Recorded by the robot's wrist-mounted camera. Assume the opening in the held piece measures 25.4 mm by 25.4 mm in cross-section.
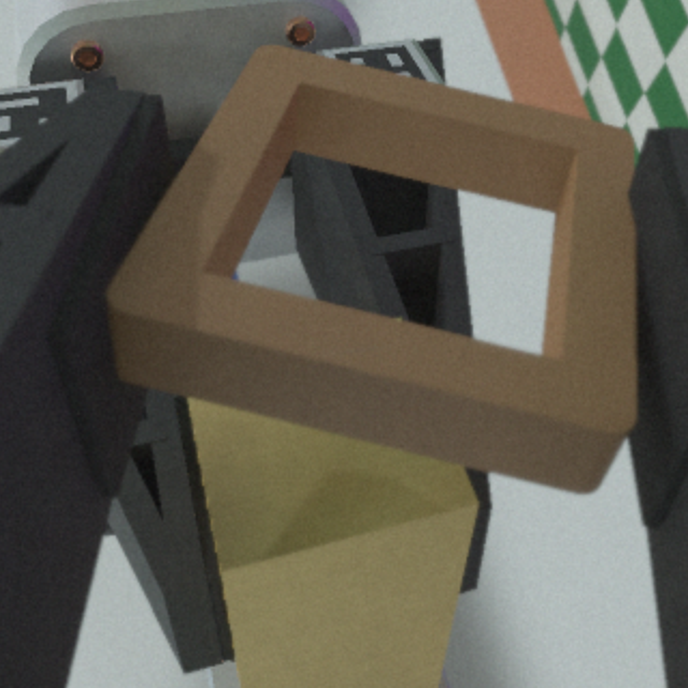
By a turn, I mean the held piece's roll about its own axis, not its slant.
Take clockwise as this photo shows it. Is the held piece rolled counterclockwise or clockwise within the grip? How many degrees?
8.9 degrees clockwise

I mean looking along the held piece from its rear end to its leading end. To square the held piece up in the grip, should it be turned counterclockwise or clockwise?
Counterclockwise

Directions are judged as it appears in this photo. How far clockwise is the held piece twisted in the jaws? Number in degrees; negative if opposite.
8.9
